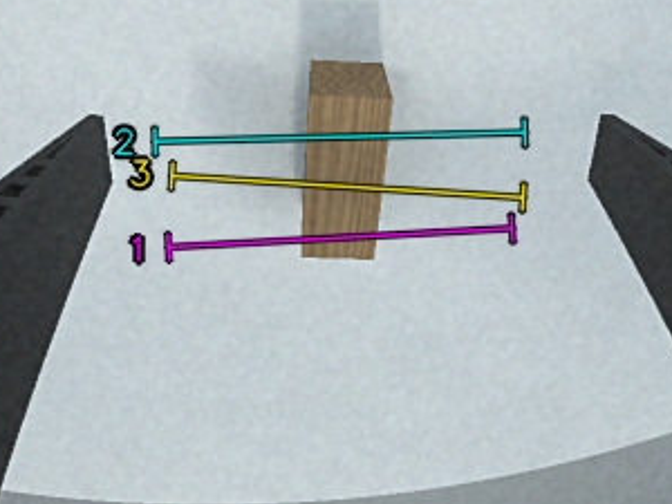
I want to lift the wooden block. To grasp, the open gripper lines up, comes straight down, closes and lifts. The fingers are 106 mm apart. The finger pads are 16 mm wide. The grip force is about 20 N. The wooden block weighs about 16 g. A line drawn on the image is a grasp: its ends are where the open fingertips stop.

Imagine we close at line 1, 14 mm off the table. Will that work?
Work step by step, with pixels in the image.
Open fingertips: [168, 247] and [512, 228]
Way in: clear.
The fingers overlap it by 11 mm from their tips.
Width at the pads: 20 mm
Once gripped, the pads press on it head-on.
Weight: about 16 g
Center of mass: [342, 161], 24 mm horizontally from the middle of where it's gripped
The pads can hold that.
Answer: Yes
